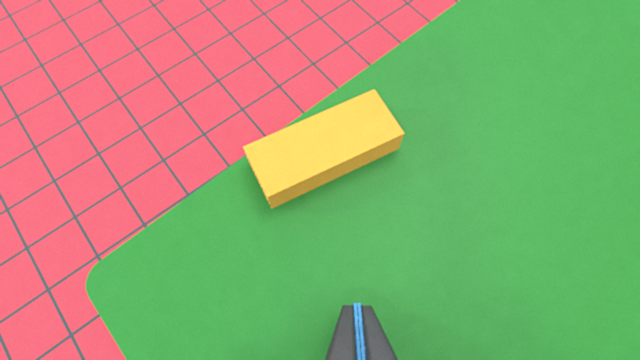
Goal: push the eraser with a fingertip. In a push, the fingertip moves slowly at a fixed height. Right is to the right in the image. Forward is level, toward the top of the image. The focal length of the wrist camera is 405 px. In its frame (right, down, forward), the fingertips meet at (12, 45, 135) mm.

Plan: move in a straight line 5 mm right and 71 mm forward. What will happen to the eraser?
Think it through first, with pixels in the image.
The push goes from (356, 314) to (362, 128).
In the image, it goes mostly up.
The center of mass is at (324, 147).
The push's line passes right of the center of mass.
Pushing up, right of the center of mass, turns it counterclockwise.
Answer: It slides, and turns counterclockwise by about 30° (seen from above).

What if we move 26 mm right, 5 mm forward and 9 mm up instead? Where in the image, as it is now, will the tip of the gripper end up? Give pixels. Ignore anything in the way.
(438, 293)
